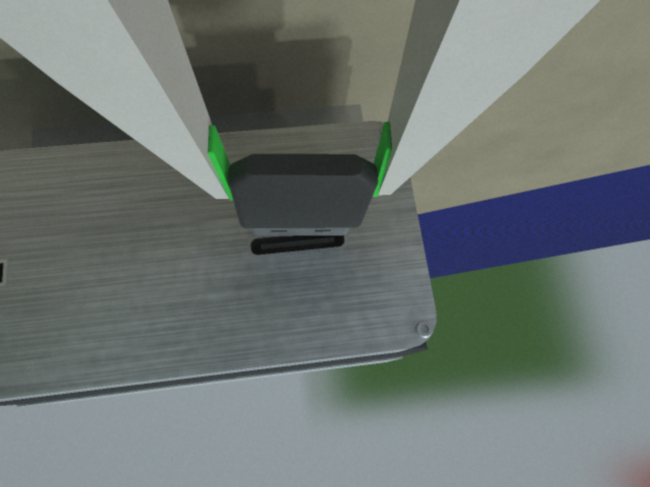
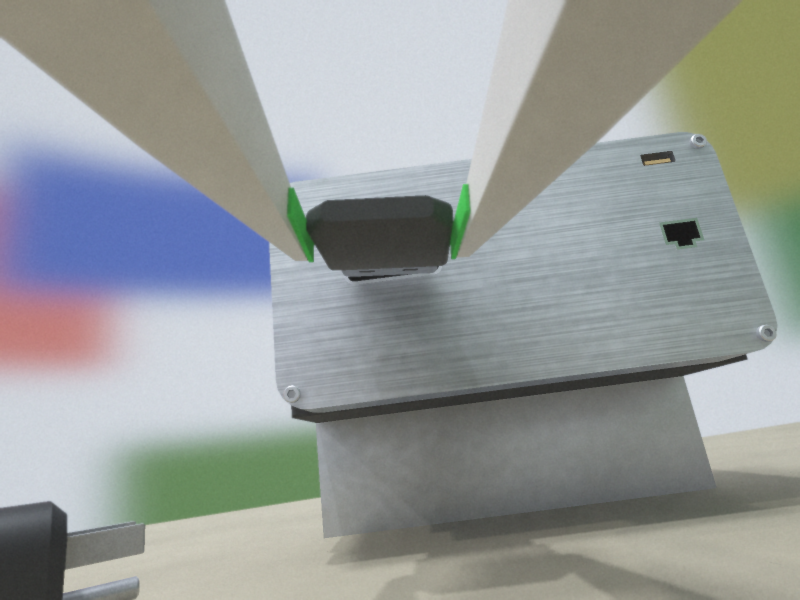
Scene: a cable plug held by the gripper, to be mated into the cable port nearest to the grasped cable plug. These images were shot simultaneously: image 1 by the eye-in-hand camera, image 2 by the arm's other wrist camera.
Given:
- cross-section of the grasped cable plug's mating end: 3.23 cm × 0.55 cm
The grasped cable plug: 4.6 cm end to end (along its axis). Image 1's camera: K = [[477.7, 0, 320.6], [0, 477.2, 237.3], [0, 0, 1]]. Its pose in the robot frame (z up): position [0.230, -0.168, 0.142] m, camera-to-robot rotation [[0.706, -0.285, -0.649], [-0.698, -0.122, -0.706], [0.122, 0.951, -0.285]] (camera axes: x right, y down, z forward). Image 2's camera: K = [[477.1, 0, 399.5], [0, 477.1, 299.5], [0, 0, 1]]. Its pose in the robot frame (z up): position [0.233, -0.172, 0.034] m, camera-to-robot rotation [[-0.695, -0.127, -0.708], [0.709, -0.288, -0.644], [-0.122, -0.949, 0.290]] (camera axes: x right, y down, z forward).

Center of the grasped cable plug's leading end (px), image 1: (300, 228)
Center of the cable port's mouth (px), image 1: (297, 242)
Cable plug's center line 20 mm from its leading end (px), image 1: (301, 204)
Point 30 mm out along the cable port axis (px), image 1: (298, 213)
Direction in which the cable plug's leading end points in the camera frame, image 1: [-0.06, 0.32, 0.94]
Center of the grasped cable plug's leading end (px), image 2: (389, 267)
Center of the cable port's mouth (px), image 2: (393, 268)
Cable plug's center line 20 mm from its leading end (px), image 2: (384, 246)
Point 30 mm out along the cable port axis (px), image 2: (387, 233)
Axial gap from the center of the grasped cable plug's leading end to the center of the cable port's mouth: 8 mm
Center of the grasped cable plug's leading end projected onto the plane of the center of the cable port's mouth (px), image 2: (390, 275)
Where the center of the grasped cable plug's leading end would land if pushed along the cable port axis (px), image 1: (300, 235)
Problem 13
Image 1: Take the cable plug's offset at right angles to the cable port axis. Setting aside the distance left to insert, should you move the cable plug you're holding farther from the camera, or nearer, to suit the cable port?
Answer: Nearer
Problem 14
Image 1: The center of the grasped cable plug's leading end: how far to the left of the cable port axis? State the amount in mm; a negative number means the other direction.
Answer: -1
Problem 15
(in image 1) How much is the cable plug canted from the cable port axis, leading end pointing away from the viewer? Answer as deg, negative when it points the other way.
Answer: -2
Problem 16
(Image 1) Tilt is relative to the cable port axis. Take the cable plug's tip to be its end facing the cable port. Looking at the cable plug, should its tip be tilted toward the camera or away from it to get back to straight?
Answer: away
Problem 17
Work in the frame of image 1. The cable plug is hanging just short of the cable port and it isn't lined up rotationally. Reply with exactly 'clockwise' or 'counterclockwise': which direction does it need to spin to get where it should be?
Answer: counterclockwise
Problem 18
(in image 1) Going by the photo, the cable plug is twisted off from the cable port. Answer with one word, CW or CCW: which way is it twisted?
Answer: CW
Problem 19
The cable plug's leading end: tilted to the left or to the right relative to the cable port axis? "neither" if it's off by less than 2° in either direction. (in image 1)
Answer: neither
